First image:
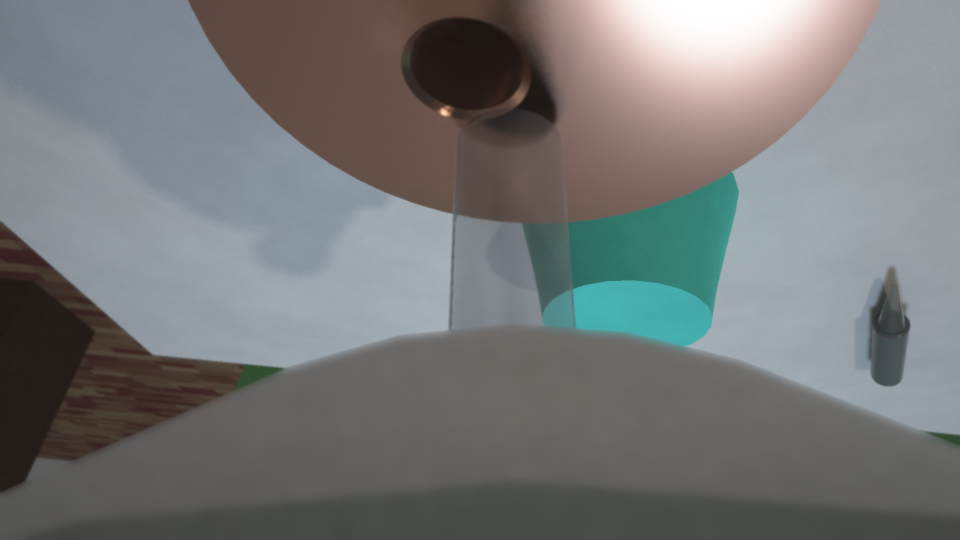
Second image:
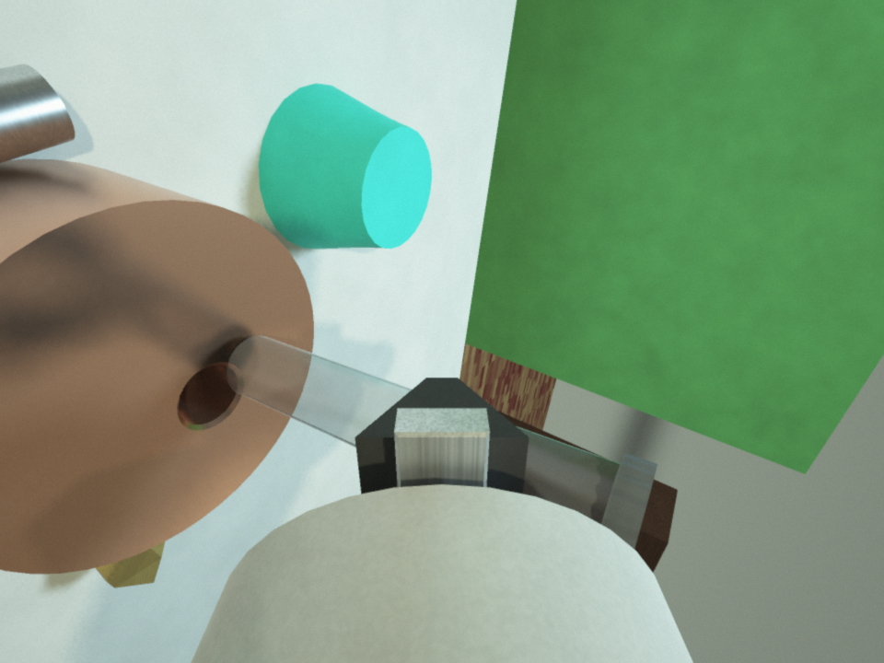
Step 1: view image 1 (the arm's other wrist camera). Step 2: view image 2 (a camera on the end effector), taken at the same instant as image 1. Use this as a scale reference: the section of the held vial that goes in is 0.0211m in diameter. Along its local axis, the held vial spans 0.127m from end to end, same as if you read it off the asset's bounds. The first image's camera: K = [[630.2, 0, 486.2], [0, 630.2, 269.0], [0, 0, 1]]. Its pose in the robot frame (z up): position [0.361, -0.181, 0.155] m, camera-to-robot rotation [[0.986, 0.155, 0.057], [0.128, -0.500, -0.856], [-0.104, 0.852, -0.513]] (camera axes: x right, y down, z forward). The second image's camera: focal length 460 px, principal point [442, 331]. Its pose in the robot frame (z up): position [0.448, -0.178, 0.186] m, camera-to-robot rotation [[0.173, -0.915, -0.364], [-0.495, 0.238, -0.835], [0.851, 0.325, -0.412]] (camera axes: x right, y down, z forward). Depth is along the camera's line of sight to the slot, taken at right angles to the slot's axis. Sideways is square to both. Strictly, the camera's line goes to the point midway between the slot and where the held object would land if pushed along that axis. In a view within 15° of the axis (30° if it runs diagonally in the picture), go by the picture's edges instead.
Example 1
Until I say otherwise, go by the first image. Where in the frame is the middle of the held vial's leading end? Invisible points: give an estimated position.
[508, 144]

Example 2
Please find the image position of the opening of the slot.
[465, 73]

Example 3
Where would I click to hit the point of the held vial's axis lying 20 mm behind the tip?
[510, 225]

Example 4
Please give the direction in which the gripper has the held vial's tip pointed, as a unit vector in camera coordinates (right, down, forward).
[0.00, -0.85, 0.52]

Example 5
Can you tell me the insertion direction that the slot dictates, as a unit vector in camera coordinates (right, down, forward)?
[0.10, -0.85, 0.51]

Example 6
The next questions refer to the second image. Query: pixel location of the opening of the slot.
[212, 396]

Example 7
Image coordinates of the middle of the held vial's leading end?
[252, 364]

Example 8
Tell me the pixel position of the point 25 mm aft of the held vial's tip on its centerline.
[304, 385]

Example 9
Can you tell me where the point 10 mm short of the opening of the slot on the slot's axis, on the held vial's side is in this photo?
[232, 408]

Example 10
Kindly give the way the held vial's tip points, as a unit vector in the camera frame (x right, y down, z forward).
[-0.85, -0.24, 0.46]

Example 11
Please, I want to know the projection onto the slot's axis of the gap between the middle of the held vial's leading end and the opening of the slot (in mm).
5

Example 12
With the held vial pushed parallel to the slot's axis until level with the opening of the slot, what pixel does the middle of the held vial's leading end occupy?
[241, 359]

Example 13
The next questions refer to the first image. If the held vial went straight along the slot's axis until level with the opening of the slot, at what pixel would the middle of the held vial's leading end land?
[510, 124]

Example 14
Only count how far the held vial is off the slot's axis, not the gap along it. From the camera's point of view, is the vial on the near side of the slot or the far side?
The far side.

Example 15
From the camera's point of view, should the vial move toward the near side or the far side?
Toward the near side.

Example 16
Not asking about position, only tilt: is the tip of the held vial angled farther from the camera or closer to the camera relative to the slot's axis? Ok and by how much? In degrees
1° farther

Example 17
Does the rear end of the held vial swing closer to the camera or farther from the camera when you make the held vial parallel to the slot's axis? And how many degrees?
1° farther

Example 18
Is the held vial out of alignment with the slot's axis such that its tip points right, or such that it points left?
Left

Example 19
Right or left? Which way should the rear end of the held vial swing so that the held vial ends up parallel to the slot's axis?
Left
